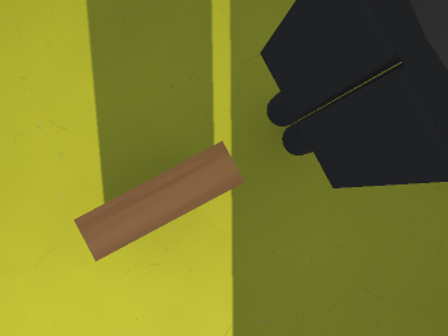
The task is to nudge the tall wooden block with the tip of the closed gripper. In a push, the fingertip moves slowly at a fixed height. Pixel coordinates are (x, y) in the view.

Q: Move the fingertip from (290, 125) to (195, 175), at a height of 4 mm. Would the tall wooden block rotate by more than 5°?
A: No
